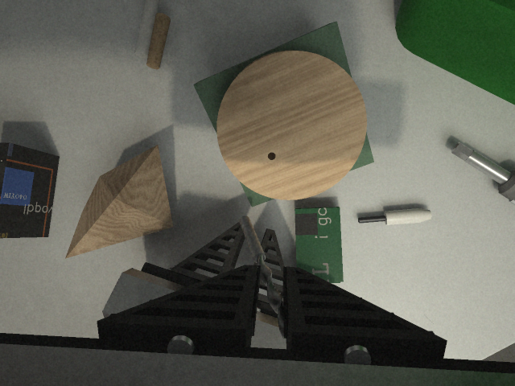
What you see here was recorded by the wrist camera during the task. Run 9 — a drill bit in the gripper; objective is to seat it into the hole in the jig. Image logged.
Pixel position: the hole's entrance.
(271, 156)

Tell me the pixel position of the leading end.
(244, 219)

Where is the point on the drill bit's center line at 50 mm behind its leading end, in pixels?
(279, 309)

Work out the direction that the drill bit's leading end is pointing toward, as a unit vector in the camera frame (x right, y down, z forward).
[-0.27, -0.48, 0.84]

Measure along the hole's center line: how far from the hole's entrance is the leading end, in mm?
73 mm

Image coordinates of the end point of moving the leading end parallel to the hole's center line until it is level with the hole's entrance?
(249, 162)

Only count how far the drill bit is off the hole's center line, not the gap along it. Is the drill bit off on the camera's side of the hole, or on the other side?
the other side

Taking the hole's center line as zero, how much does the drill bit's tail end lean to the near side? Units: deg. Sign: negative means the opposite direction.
-4

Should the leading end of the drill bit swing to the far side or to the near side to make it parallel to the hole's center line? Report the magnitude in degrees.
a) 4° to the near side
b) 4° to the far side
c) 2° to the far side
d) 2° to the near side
b

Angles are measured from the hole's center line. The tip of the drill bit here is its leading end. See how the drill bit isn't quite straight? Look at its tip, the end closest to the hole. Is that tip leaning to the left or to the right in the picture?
Left

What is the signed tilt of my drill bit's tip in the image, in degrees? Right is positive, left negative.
-15°

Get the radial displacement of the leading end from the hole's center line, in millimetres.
15 mm
